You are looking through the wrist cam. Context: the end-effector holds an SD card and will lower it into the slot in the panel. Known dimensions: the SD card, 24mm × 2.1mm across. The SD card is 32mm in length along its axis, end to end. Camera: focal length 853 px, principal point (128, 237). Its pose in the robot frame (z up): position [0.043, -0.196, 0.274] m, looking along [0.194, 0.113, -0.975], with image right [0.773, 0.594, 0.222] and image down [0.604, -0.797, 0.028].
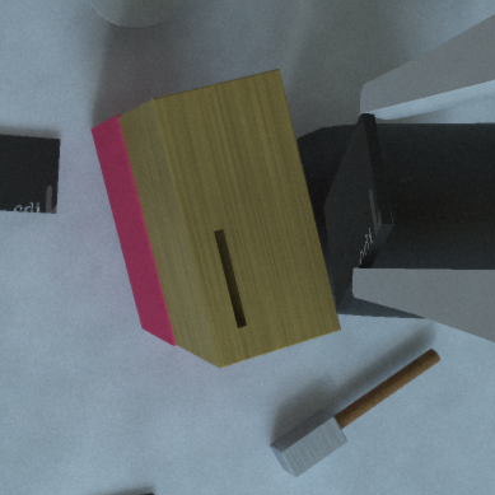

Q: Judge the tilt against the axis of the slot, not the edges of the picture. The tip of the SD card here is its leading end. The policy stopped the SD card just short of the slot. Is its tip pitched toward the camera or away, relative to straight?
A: Its tip is pitched away from the camera.
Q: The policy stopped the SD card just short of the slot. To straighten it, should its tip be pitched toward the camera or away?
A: Its tip should be pitched toward the camera.
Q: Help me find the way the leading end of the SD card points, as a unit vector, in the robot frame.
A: [0.46, -0.32, -0.83]
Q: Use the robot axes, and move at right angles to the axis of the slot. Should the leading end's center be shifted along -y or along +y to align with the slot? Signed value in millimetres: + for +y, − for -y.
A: -11.3
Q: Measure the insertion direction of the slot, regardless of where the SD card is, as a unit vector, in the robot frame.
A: [0.00, 0.00, -1.00]
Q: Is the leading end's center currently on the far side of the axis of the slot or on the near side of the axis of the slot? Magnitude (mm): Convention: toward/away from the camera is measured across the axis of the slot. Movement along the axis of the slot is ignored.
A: 8.0 mm to the far side
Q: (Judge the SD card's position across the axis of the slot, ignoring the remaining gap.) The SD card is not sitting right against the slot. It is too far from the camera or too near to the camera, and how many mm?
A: Too far from the camera, by 8.0 mm.
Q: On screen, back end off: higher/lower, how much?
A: Higher, 30°
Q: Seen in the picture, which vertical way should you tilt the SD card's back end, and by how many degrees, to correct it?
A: Down, 30°
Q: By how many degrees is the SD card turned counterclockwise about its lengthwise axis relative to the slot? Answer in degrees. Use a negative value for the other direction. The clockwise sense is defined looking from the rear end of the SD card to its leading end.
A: -19
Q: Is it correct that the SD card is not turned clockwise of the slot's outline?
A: No
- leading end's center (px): (334, 256)
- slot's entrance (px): (230, 278)
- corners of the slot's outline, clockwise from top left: (213, 231), (223, 228), (247, 325), (237, 328)
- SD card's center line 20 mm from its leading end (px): (359, 202)
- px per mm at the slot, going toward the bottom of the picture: 4.1
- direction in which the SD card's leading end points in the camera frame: [-0.02, 0.50, 0.86]
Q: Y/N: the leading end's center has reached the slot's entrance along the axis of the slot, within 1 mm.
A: no
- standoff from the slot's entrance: 36.2 mm
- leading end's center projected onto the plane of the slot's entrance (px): (266, 248)
